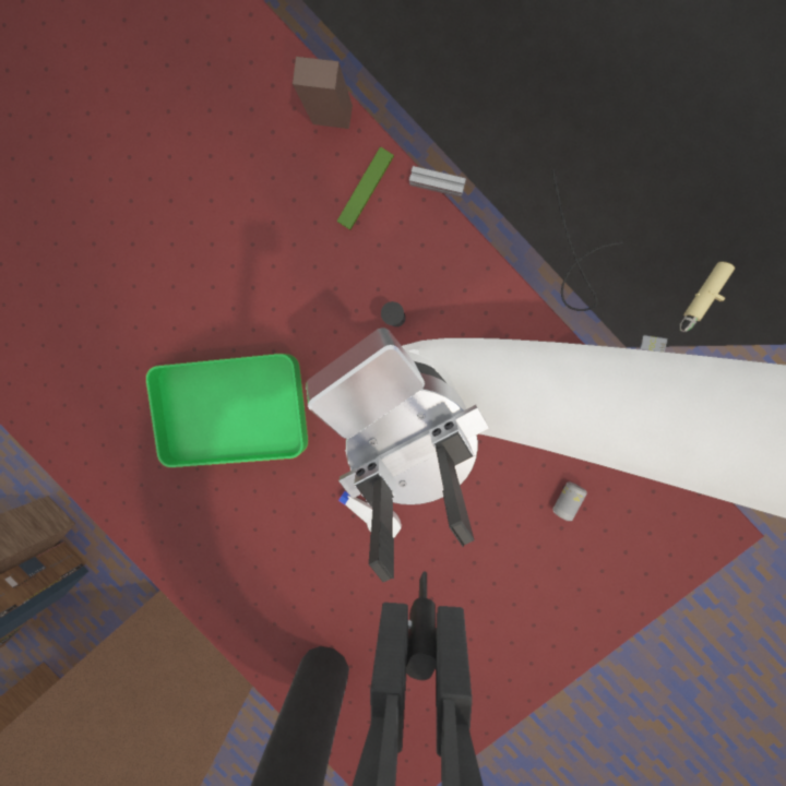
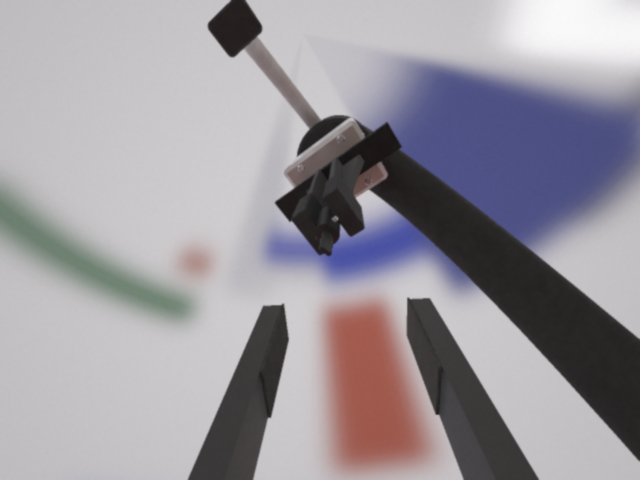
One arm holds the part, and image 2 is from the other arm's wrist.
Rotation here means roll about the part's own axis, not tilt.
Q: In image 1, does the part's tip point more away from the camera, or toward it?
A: away
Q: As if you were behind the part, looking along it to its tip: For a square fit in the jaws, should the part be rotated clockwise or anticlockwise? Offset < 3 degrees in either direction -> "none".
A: anticlockwise
